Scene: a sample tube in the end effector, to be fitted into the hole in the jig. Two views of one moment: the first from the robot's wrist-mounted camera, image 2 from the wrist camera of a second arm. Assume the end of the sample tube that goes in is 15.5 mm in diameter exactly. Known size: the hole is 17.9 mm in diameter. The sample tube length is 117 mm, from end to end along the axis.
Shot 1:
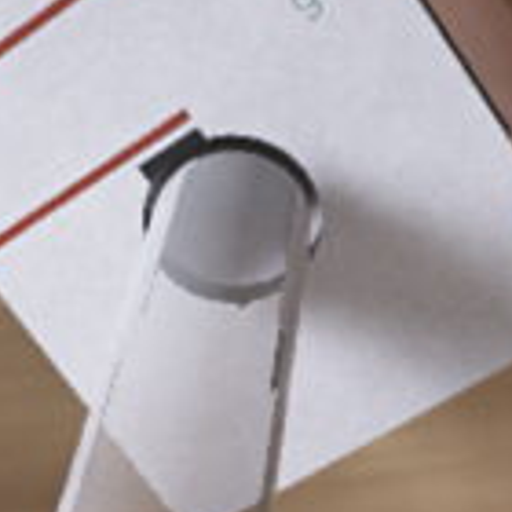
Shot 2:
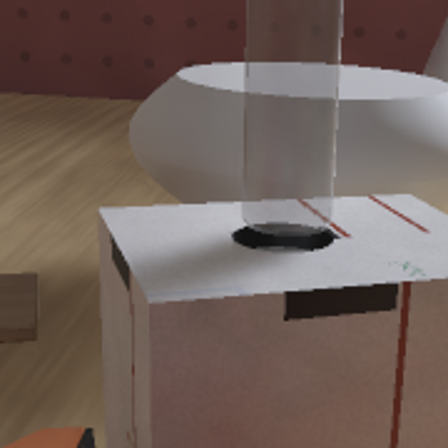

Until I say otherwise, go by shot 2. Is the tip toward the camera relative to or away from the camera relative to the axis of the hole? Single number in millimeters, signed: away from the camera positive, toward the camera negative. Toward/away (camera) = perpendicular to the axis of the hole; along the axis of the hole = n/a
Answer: -0.5
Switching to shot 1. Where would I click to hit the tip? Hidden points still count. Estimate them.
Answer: (232, 223)
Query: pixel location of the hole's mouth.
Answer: (231, 220)
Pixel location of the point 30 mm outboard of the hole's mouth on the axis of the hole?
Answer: (201, 350)
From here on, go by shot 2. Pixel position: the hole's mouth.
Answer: (282, 237)
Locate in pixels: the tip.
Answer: (286, 224)
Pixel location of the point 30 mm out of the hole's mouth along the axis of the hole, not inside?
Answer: (289, 61)
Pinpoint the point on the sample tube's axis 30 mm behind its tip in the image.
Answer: (293, 46)
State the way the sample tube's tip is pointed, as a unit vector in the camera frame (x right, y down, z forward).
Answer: [-0.05, 0.94, 0.33]
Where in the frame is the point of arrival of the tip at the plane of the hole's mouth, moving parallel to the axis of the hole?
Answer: (286, 238)
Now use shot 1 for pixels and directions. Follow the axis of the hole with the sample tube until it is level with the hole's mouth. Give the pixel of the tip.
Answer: (234, 214)
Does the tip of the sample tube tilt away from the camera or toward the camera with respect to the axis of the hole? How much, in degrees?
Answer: 0.0°
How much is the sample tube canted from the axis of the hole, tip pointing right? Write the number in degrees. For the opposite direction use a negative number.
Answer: 0.0
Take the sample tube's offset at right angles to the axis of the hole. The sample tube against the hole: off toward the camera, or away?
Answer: toward the camera
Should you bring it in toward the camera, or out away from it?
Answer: Out away from it
